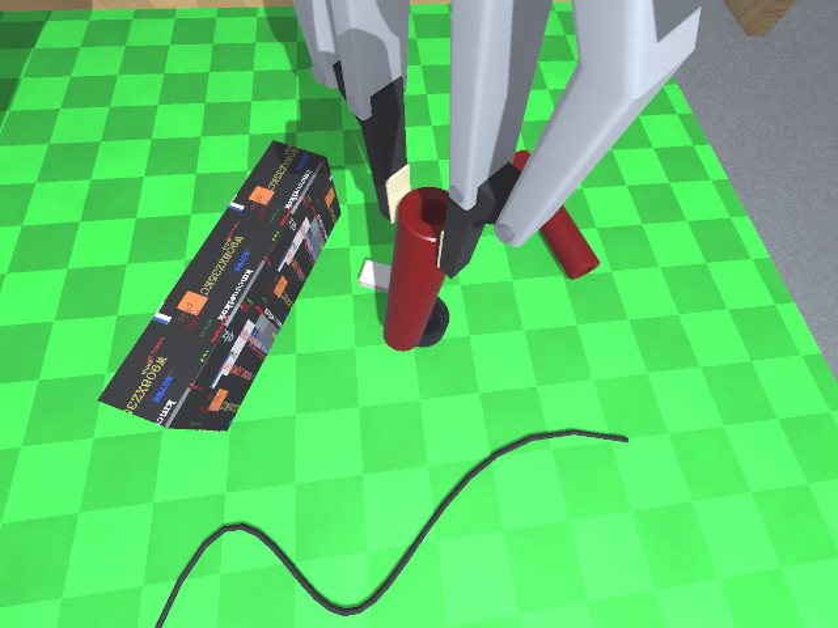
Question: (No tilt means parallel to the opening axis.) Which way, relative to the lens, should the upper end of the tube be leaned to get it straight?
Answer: Toward the lens

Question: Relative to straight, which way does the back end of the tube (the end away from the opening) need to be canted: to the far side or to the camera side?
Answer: Camera side

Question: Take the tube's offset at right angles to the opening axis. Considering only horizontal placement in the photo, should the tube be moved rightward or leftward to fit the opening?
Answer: It should be moved rightward.

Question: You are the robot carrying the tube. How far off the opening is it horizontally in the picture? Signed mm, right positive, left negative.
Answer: -14 mm

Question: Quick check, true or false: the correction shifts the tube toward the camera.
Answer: False

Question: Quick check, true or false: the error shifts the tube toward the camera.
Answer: True

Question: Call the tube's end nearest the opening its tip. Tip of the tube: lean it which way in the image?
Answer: Right
